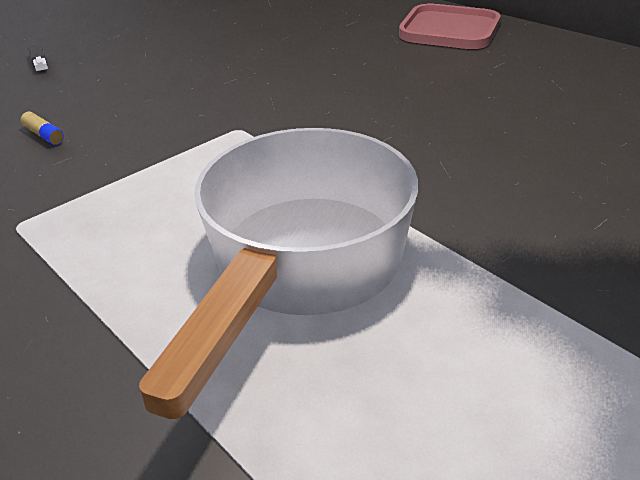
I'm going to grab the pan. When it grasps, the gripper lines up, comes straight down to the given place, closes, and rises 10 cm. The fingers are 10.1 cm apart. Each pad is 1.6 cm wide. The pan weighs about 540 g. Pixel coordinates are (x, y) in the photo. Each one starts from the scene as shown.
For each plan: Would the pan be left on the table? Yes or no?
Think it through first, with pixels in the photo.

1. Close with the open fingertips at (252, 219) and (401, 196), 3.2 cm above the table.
Way in: a finger hits the pan at (414, 171).
Answer: Yes

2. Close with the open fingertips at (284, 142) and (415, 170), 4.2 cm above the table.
Way in: clear.
The fingers overlap it by 1.5 cm from their tips.
They meet a corner or a slope.
That's too steep for friction to hold.
Answer: Yes
